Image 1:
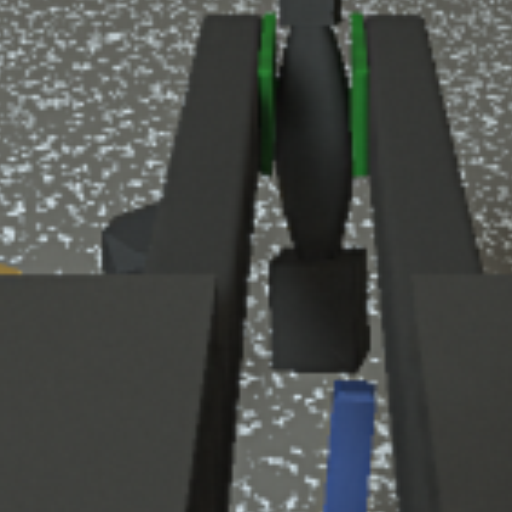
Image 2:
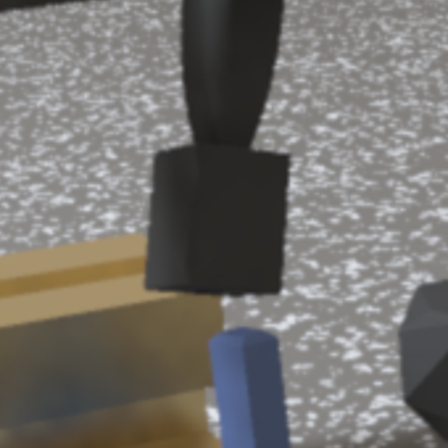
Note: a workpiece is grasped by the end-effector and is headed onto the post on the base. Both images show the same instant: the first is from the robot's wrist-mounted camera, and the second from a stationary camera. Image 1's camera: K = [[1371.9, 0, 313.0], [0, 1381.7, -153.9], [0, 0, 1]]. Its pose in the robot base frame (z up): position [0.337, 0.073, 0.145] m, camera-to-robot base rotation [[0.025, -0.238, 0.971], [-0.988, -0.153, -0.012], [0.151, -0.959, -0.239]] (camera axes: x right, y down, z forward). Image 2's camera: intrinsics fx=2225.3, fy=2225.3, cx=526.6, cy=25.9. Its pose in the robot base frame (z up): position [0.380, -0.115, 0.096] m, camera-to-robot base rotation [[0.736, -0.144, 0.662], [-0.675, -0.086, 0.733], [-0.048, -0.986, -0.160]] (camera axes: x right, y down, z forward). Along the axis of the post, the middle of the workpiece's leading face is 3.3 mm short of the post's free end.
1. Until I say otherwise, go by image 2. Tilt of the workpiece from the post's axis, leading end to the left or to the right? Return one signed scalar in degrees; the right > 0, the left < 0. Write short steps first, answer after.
Leading end at (212, 292)
20 mm back along its center line: (226, 86)
If it were straight, that would be at (186, 86)
The difference has a component of 39.9 px to the right
At about 10.5 px/mm, that's 39.9 / 10.5 = 3.8 mm
Its back end leans asin(3.8 / 20) = 11° that way, so its leading end points to the left
Answer: -11
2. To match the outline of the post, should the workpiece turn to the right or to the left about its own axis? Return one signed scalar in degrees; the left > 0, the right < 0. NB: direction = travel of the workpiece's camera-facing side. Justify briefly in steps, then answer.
Across its leading end, its midline runs from (162, 288) to (260, 296)
Matched to the post, that would run from (167, 288) to (255, 296)
So it's rolled about 11° to the left
Answer: -11
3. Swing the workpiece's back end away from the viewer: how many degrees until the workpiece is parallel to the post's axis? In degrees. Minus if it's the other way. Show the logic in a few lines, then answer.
If it were straight, the workpiece would be seen about 79° from end-on
It's seen about 93° from end-on
Its back end leans 93 - 79 = 14° away from the viewer, so its leading end points toward the viewer
Answer: -14
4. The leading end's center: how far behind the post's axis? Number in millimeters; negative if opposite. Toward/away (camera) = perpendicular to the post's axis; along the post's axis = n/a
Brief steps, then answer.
Image 2: leading end at (212, 292), post at (242, 331)
Image 1: leading end at (321, 361), post at (355, 386)
Let g be the gap along the axis, d the offset away from image 2's camera, and s the offset to the right in image 2
s ≈ -2.4 mm
In image 2 it looks 4.1 mm out along the axis: 0.98 g + 0.21 d = 4.1
In image 1 it looks -4.6 mm across the axis (right is positive): -0.87 d + 0.5 s = -4.6
Solving: g = 3.3 mm, d = 3.9 mm
Answer: +3.9
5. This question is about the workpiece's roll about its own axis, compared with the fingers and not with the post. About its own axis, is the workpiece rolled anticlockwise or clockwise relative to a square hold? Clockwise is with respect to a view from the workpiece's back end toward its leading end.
clockwise
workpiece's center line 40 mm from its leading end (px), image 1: (311, 51)
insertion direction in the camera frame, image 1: [-0.07, 0.97, 0.24]
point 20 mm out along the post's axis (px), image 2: (217, 122)
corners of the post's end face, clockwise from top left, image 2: (218, 332), (241, 326), (266, 330), (243, 337)
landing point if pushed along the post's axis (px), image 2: (216, 326)
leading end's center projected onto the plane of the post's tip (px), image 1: (320, 383)
